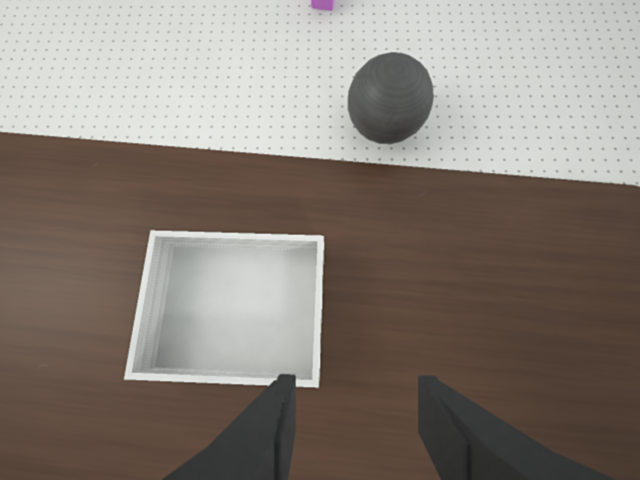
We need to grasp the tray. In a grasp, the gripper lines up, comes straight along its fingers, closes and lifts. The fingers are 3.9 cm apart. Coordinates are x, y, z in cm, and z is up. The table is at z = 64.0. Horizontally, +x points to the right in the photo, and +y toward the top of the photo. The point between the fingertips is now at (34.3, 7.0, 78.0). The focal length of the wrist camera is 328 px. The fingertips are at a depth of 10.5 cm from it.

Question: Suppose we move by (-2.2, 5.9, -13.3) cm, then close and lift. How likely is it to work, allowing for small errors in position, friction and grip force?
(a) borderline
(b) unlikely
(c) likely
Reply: c

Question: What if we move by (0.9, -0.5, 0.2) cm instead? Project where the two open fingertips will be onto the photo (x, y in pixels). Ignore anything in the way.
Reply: (324, 420) and (449, 421)

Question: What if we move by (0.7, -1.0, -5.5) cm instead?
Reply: (320, 399) and (402, 400)

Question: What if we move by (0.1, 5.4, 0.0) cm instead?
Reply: (301, 240) and (408, 240)

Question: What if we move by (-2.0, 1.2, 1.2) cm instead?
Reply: (226, 367) and (357, 368)

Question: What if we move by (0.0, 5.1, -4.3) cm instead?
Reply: (305, 269) and (385, 270)

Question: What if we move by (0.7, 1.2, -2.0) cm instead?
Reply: (318, 358) and (419, 359)
